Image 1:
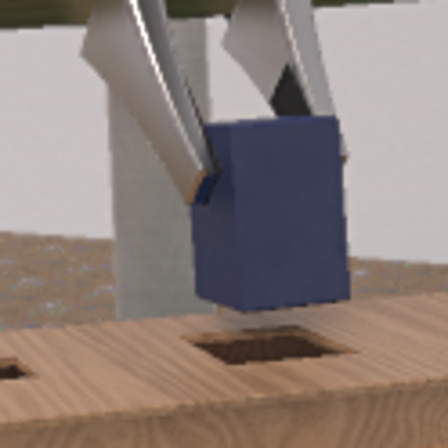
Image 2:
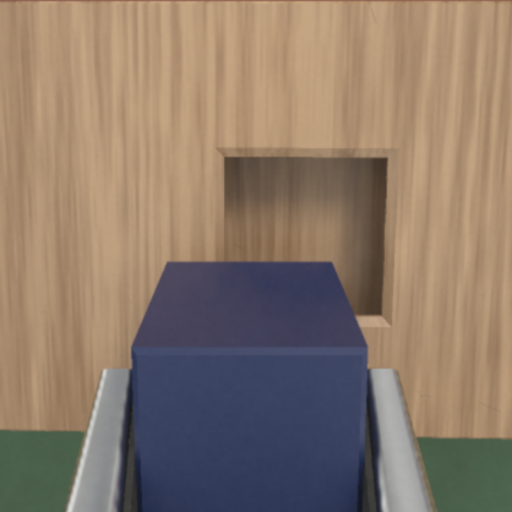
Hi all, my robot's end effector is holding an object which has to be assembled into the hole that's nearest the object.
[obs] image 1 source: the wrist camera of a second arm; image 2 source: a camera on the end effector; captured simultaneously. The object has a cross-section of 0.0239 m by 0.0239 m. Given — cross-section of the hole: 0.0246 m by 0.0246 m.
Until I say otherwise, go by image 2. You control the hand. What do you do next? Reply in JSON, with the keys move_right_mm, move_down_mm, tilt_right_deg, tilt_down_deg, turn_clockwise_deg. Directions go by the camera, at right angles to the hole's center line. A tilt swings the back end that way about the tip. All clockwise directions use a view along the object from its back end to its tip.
{"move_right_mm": 8.2, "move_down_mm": -14.1, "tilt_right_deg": -2, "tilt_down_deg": -3, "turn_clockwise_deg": 0}
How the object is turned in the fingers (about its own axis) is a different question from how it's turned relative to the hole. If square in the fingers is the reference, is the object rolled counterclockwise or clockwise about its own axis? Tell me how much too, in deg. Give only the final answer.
0 degrees
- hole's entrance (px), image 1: (265, 343)
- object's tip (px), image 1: (271, 300)
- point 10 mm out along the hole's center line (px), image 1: (264, 294)
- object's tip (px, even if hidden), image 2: (249, 338)
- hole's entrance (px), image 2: (304, 238)
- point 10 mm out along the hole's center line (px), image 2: (307, 250)
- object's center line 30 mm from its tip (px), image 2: (249, 424)
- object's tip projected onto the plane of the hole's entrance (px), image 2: (250, 328)
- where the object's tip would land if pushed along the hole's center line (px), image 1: (272, 326)
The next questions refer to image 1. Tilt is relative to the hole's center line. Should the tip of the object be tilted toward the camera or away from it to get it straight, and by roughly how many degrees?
Away from the camera, 2°
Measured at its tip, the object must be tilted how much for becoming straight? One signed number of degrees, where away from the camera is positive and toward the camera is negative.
+2°
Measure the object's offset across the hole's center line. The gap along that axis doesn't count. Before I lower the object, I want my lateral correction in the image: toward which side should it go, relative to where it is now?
The left.
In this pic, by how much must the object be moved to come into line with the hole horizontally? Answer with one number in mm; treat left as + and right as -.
+1.4 mm
